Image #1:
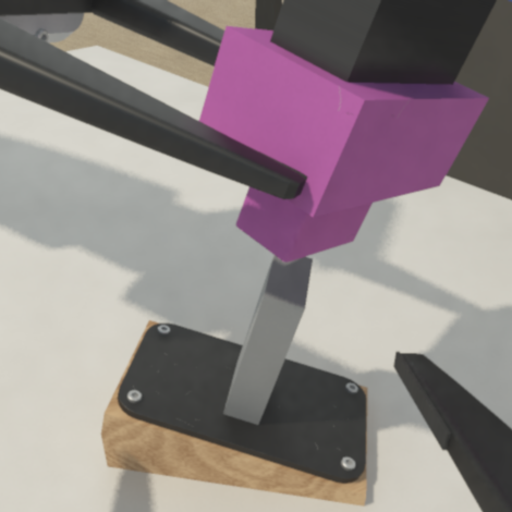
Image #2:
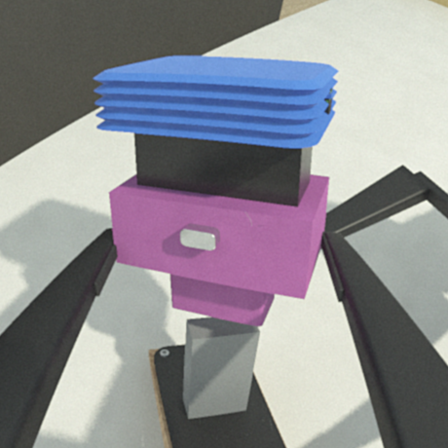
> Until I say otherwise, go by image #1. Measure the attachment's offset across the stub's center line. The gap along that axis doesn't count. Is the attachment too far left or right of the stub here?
left
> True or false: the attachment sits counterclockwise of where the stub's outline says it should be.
False.
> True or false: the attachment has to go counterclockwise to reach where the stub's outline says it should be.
True.
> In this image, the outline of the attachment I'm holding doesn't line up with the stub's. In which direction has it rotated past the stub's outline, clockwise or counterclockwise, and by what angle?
Clockwise, 34°.
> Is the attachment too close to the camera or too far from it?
Too far
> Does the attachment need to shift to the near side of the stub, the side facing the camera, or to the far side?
near
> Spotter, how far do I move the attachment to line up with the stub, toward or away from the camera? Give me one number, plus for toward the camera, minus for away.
+1.2 mm
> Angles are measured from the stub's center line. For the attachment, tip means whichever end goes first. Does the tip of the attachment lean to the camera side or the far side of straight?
It leans to the camera side, by 4°.
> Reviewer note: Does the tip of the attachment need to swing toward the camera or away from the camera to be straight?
The tip needs to swing 4° away from the camera.
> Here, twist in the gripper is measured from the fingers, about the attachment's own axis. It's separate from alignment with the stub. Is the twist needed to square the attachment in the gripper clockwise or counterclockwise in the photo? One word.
counterclockwise
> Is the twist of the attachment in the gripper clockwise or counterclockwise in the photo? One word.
clockwise
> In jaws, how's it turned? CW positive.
+17°
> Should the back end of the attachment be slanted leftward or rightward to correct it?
It should be slanted leftward.
